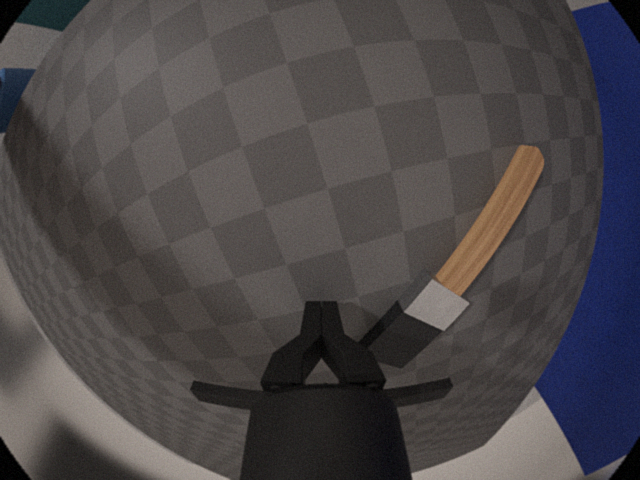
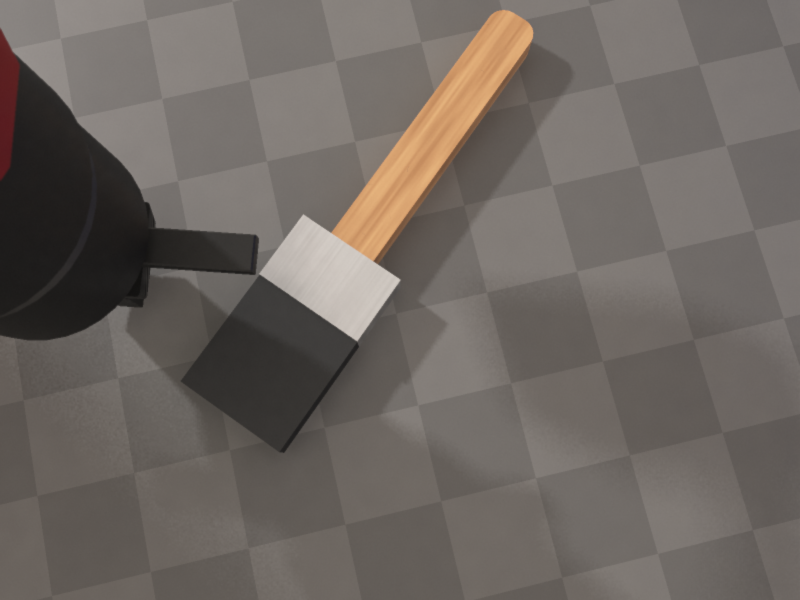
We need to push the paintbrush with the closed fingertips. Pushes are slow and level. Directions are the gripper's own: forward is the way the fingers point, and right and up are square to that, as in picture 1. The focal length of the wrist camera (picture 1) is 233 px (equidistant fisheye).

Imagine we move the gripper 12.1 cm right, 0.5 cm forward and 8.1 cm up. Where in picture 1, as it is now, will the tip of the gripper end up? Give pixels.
(520, 189)

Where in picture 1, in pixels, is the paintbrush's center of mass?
(449, 284)

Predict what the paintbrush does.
It slides, and turns clockwise by about 10° (seen from above).
